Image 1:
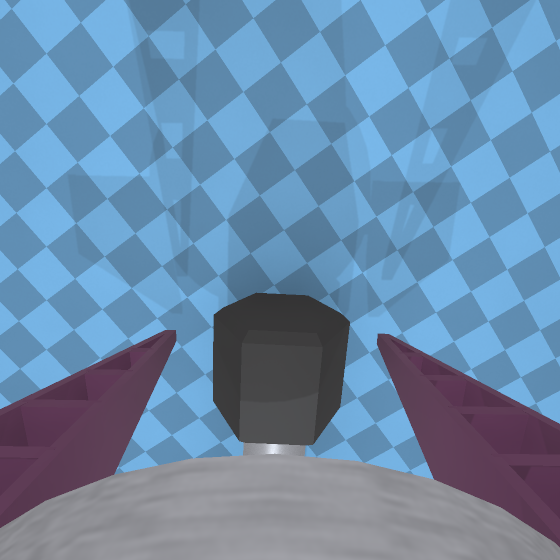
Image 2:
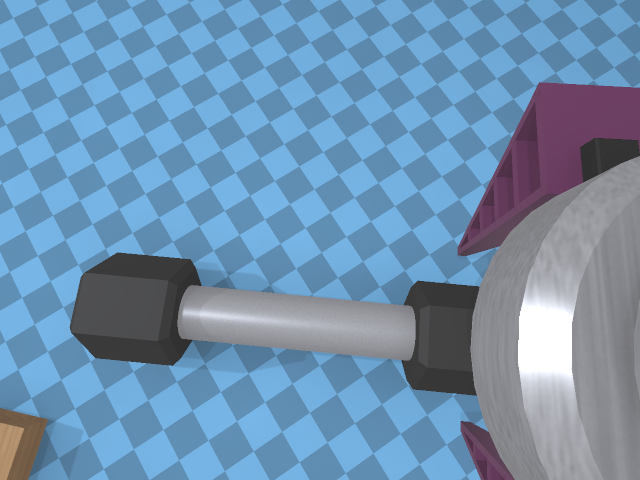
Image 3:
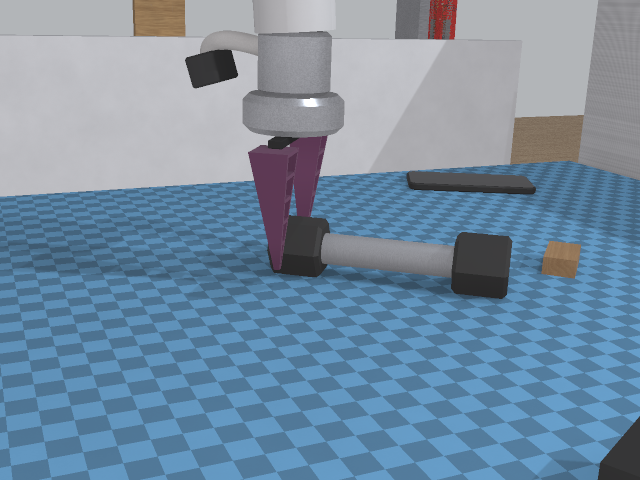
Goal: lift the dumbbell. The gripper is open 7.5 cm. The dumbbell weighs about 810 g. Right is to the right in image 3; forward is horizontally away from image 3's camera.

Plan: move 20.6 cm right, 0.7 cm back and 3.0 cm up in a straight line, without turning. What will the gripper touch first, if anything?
The dumbbell
